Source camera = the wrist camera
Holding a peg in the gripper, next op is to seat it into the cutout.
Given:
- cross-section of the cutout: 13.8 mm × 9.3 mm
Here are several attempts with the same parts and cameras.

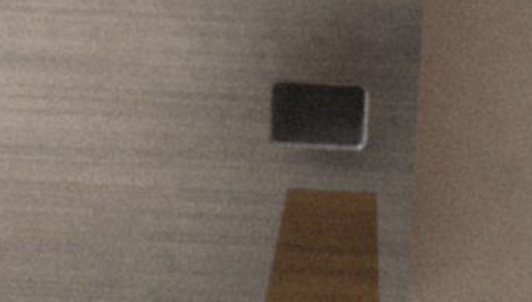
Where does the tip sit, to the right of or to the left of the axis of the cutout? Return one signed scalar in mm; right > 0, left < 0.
3

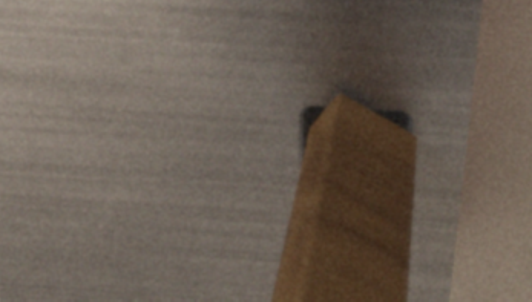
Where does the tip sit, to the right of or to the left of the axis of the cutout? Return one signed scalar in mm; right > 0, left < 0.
1

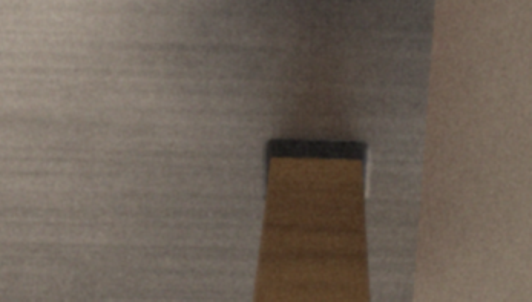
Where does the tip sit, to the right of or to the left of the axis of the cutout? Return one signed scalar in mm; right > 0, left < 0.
0

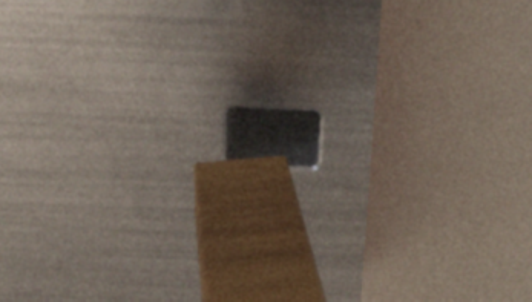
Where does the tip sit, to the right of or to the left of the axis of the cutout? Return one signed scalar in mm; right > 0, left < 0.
-3

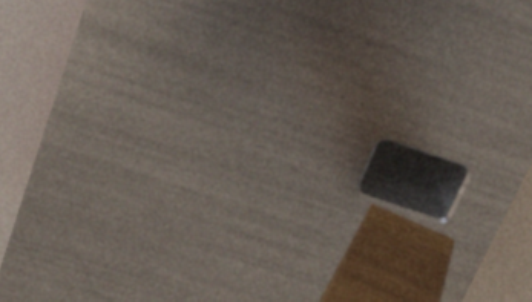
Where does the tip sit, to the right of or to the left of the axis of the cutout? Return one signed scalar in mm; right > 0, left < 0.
-3

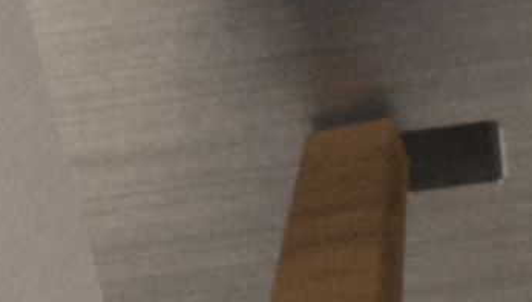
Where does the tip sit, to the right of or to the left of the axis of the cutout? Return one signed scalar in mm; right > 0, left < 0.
-12

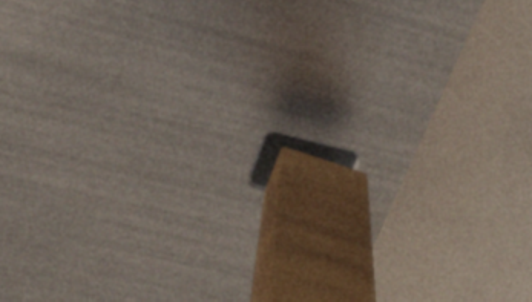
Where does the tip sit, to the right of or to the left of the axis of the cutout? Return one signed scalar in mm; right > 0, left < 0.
2

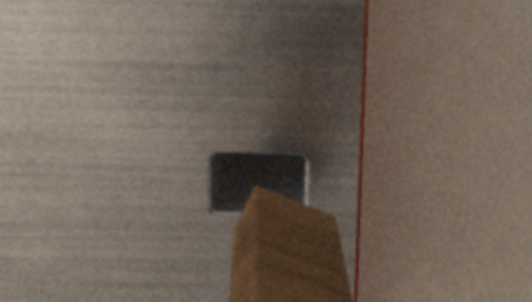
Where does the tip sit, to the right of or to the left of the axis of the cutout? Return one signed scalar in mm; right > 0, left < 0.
5
